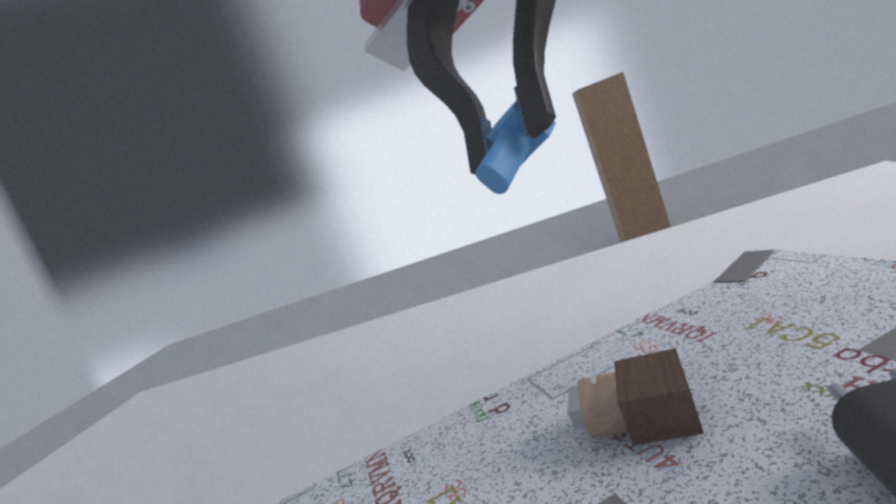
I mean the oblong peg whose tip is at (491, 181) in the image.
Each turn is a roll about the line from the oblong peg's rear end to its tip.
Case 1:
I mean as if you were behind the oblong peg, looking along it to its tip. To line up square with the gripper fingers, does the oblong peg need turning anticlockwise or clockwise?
Anticlockwise

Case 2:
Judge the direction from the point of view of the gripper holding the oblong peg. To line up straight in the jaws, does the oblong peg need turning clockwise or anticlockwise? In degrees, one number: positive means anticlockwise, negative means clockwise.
8
